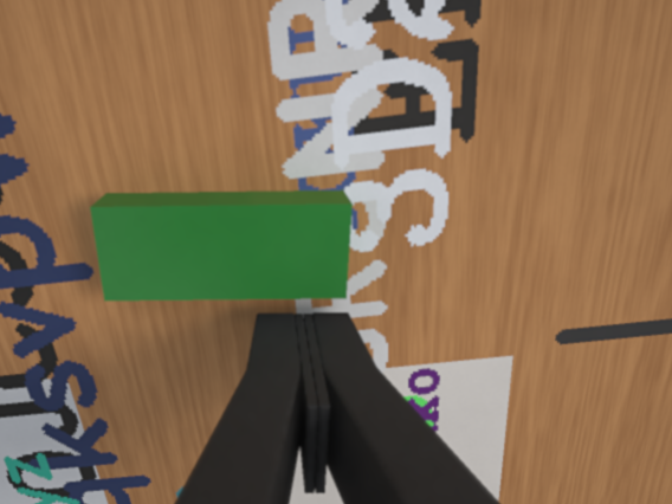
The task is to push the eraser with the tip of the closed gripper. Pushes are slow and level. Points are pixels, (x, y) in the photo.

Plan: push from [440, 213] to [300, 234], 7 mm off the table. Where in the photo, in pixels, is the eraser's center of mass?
[224, 245]

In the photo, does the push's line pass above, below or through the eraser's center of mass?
Through it

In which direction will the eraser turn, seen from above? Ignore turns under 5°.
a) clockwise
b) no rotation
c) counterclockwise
b
